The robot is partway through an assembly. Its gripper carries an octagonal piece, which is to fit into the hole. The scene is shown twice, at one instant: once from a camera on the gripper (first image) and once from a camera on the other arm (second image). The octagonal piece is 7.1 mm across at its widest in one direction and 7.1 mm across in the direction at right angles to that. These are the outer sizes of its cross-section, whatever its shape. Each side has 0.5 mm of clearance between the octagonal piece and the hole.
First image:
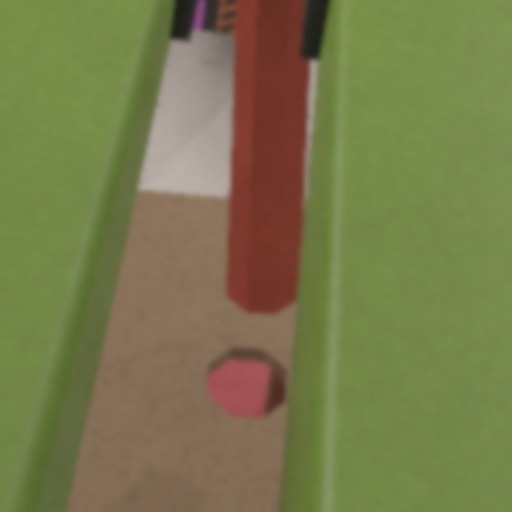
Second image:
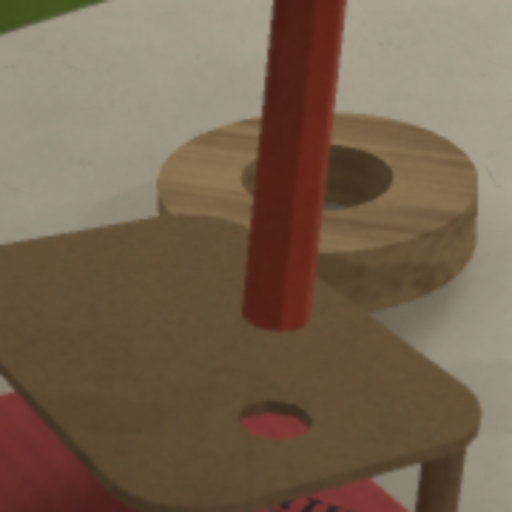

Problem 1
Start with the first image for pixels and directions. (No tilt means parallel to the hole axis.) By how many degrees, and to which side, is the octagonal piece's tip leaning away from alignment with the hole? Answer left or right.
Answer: 6.0 degrees, right

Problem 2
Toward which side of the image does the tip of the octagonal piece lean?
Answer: Right

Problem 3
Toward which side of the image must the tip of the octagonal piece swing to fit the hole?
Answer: Left

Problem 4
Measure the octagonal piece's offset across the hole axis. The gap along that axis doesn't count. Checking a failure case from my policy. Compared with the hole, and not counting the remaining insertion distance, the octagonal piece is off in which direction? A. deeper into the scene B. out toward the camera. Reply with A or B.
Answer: B

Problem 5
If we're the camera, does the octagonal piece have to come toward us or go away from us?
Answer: away from us

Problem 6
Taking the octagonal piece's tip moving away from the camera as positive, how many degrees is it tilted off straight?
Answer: -4.5°

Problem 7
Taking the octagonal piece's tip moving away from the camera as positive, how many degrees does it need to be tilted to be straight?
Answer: 4.5°

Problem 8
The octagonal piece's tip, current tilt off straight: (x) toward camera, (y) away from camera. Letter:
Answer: x
